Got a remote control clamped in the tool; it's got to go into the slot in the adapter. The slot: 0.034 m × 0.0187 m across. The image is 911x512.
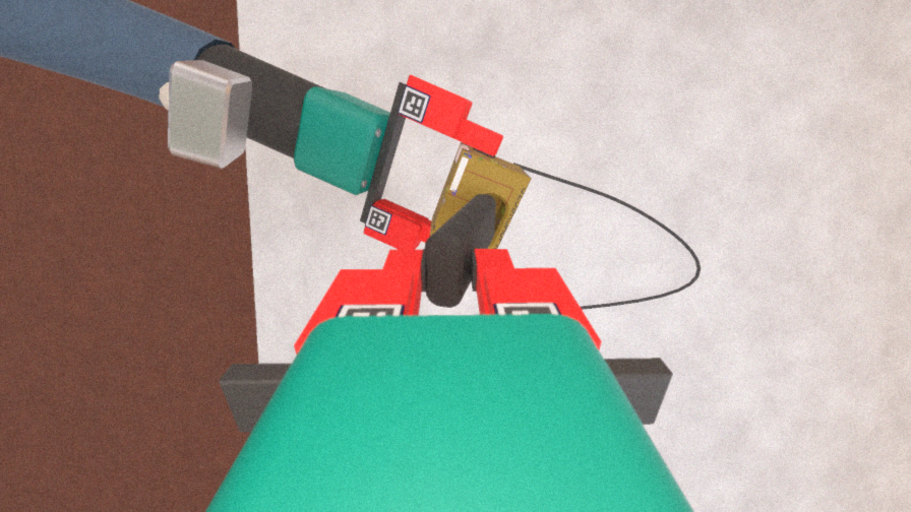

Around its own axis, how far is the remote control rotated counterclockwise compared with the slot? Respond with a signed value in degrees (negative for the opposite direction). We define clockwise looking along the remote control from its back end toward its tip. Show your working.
Across its tip, its midline runs from [473, 217] to [493, 218]
Matched to the slot, that would run from [474, 214] to [492, 222]
So it's rolled about 21° counterclockwise
=> 21

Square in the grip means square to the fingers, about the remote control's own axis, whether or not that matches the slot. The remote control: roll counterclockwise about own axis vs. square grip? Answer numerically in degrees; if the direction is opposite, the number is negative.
-1

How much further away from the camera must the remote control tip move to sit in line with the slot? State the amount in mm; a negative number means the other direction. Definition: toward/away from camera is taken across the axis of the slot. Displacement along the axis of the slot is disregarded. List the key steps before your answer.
Tip at [483, 218], slot at [485, 221]
Gap along the axis ≈ 3.5 mm
Pushed straight in, it lands at [482, 216]
Its miss has a component of 6.1 px closer to the camera
Scale that way ≈ 1.5 px/mm
Offset = 6.1 / 1.5 = 4.1 mm
=> 4.1

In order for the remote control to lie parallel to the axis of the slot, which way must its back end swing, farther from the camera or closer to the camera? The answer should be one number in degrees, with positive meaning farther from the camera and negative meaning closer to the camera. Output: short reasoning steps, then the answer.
Tip at [483, 218]
50 mm back along its center line: [465, 242]
If it were straight, that would be at [493, 251]
The difference has a component of 15.5 px closer to the camera
At about 1.88 px/mm, that's 15.5 / 1.88 = 8.2 mm
Its back end leans asin(8.2 / 50) = 9° that way, so its tip points farther from the camera
=> 9

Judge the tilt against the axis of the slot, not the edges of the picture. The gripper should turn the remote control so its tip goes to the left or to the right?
So the tip goes to the left.

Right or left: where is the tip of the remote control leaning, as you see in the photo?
right

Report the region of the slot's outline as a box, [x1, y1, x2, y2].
[465, 195, 505, 246]

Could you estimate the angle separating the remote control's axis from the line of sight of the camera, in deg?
17 deg

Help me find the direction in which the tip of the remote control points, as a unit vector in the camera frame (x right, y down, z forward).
[0.24, -0.35, 0.91]

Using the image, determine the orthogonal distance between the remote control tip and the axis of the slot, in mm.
4.1 mm

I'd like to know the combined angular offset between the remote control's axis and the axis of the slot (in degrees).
16 deg
